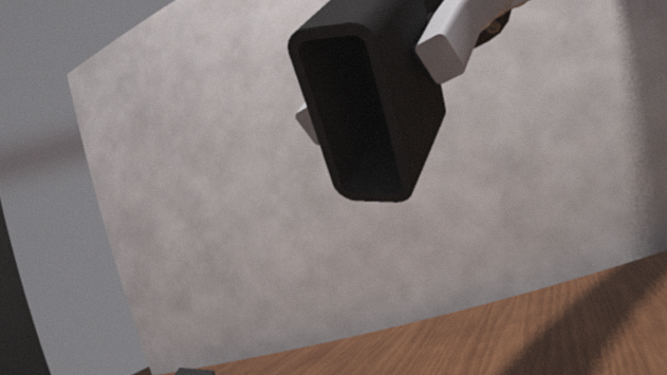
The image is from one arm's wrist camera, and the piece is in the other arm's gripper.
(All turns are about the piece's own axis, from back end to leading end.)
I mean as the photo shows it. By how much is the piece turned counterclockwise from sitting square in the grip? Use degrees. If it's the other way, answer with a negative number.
-22

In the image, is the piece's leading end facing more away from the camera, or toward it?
toward

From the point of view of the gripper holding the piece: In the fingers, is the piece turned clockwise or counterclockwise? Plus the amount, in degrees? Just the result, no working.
counterclockwise, 22°
